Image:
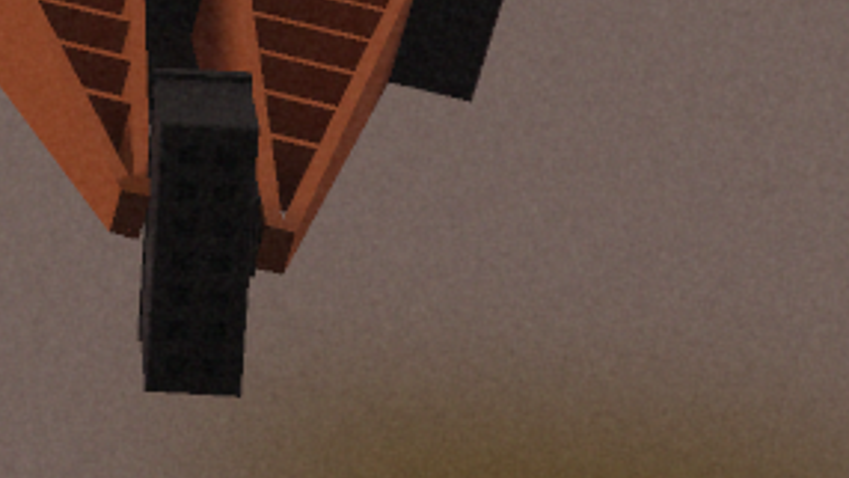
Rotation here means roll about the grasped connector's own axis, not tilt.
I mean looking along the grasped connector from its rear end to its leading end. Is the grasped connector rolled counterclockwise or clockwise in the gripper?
clockwise
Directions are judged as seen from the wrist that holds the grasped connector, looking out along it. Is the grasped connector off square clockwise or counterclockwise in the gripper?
clockwise
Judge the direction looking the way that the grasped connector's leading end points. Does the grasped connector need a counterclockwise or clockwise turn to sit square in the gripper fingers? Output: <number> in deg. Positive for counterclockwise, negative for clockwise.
11
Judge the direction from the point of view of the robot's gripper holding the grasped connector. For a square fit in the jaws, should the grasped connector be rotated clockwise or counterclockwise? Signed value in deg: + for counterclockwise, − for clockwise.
11
